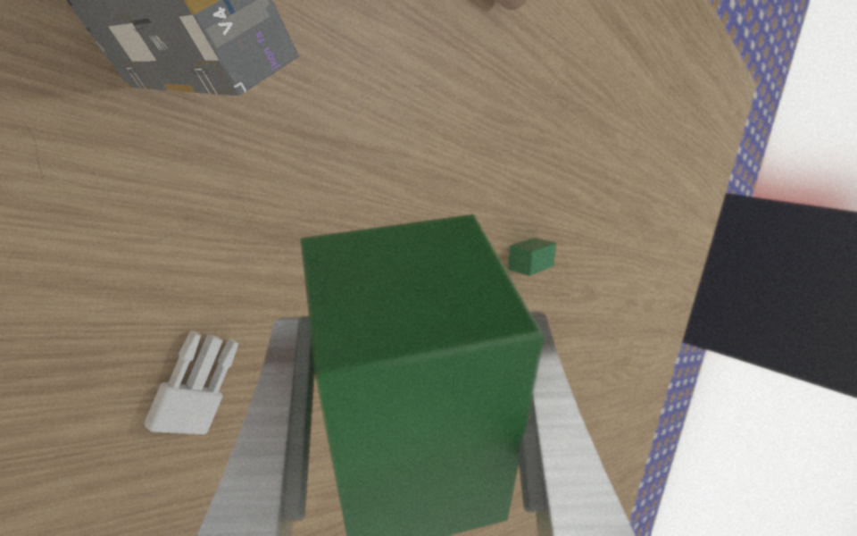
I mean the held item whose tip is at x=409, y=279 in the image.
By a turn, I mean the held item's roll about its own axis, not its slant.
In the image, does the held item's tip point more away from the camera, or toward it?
Toward
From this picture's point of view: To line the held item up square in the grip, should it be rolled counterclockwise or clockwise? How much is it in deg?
12° clockwise
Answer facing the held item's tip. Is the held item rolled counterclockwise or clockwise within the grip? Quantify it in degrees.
12° counterclockwise
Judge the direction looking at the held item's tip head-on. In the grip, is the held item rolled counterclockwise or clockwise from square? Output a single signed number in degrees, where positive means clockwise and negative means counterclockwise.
-12
